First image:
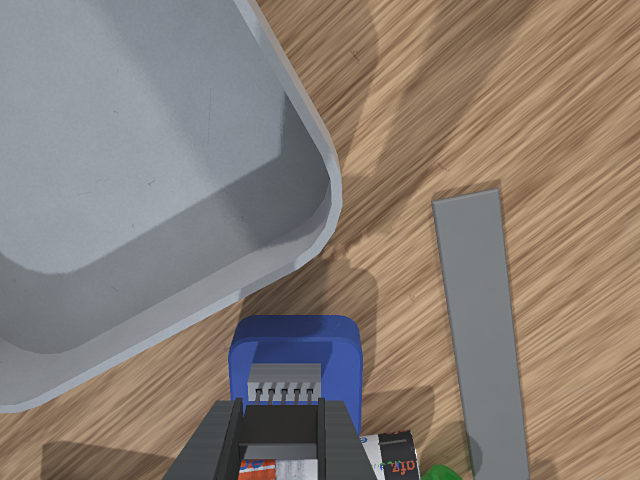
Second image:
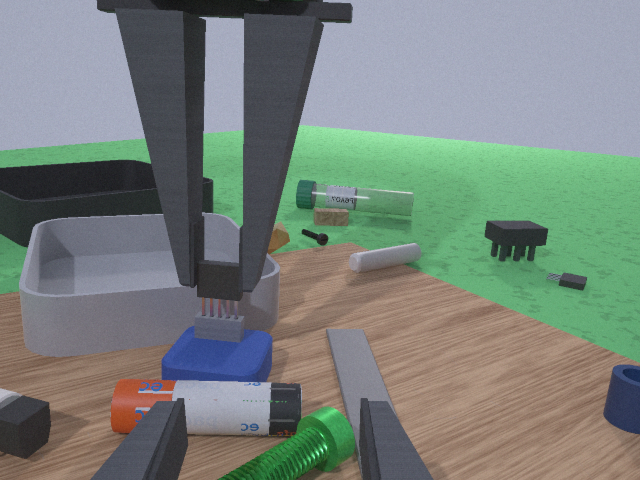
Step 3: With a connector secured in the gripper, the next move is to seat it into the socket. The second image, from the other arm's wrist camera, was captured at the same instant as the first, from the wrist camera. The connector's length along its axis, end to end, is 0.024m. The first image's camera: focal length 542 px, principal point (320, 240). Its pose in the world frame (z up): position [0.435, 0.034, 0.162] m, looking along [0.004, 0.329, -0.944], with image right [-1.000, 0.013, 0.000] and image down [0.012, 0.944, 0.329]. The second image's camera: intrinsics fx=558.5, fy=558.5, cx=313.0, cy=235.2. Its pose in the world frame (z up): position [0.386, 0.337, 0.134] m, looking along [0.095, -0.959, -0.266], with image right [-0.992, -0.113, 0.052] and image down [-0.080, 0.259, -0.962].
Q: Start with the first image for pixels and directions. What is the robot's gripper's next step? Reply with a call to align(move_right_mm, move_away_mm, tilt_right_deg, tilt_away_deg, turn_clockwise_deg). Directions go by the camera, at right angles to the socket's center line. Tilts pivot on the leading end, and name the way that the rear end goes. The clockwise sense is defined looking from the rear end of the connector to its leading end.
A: align(0.0, 0.0, 0, 0, 0)
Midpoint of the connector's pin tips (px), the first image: (284, 392)
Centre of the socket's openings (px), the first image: (284, 391)
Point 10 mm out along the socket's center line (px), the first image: (282, 414)
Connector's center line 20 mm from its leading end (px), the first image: (279, 441)
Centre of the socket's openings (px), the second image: (219, 316)
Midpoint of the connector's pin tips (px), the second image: (219, 316)
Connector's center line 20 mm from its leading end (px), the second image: (220, 271)
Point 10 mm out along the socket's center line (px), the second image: (219, 294)
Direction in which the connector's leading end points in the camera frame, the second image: [-0.05, 0.96, 0.26]
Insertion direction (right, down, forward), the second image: [-0.05, 0.96, 0.27]
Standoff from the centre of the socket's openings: 0.2 mm
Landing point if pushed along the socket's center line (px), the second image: (219, 316)
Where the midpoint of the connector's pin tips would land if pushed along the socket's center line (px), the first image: (284, 391)
